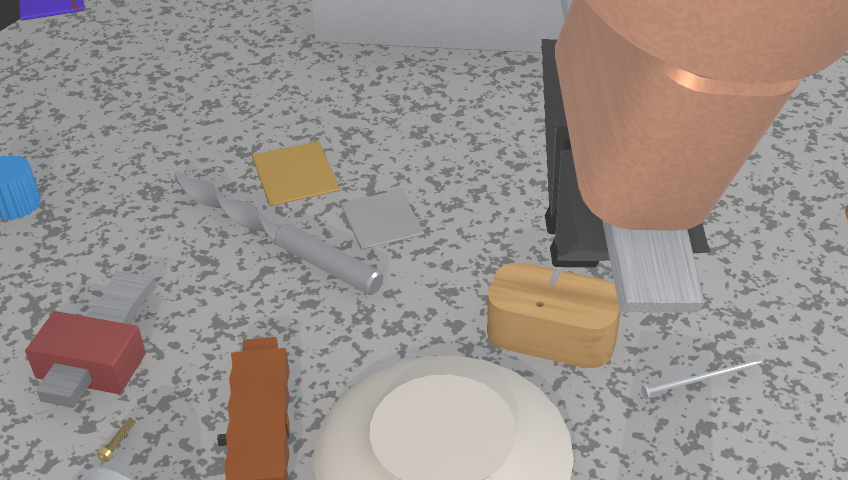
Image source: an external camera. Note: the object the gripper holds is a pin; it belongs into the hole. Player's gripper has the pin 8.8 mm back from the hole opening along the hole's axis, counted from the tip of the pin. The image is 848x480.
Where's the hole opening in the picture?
[539, 304]
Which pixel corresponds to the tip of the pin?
[549, 287]
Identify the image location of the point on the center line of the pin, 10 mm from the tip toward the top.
[557, 272]
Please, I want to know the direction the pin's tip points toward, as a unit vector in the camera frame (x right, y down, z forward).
[-0.16, 0.53, 0.84]
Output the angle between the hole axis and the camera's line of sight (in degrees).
46
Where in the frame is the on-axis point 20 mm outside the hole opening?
[542, 261]
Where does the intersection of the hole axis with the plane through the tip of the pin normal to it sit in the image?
[540, 285]
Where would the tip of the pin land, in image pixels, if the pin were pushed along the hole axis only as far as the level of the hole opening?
[548, 305]
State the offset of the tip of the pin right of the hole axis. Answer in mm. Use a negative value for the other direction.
3.0
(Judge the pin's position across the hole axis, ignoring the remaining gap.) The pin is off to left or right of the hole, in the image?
Right
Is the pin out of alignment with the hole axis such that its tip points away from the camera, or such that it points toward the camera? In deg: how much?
16° away
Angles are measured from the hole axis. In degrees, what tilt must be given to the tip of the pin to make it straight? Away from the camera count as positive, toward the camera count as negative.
-16°
